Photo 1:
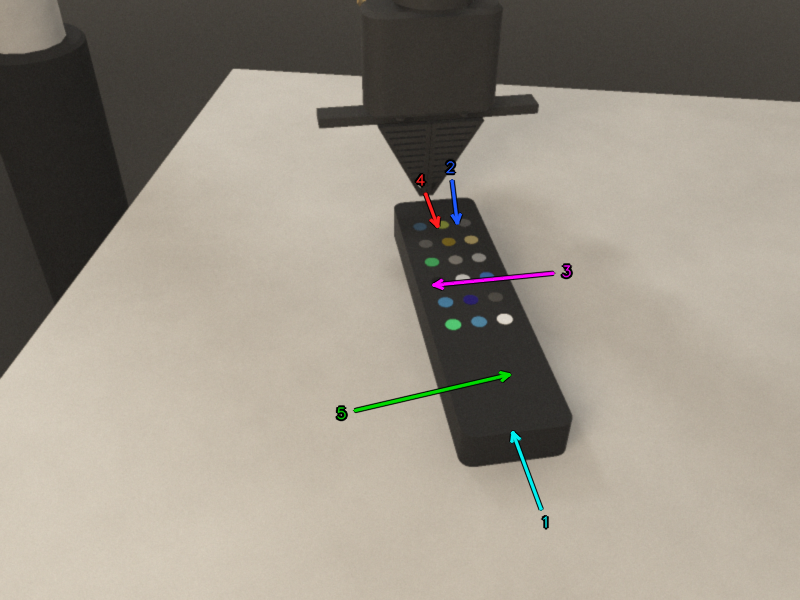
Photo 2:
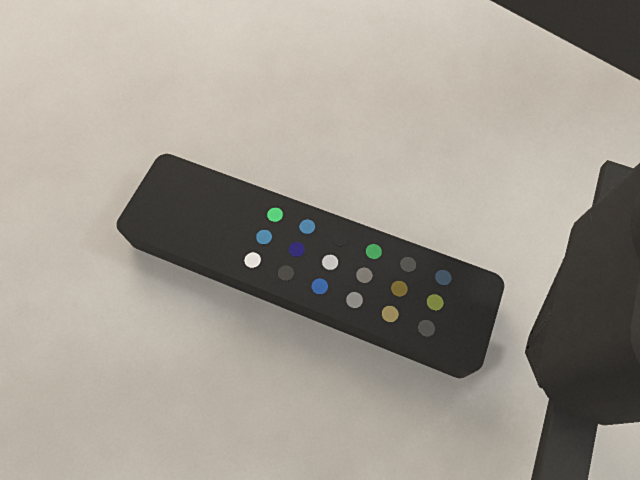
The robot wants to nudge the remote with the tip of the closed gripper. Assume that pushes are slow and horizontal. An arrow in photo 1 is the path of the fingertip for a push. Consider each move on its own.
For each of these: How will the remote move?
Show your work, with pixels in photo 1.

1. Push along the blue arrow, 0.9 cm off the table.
Center of mass: [467, 309]
Path: [452, 181] to [457, 222]
The line of the push goes through the center of mass.
That leaves almost no lever to turn it.
Answer: It slides along with almost no turn.

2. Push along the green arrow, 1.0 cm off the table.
Center of mass: [467, 309]
Path: [355, 410] to [509, 374]
Looking along the push, its line passes 4.8 cm right of the center of mass.
Pushing on the right turns it counterclockwise.
Answer: It slides, and turns counterclockwise by about 20° (seen from above).

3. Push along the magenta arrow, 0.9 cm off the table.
Center of mass: [467, 309]
Path: [552, 273] to [434, 285]
Looking along the push, its line passes 2.2 cm right of the center of mass.
Pushing on the right turns it counterclockwise.
Answer: It slides, and turns counterclockwise by about 25° (seen from above).
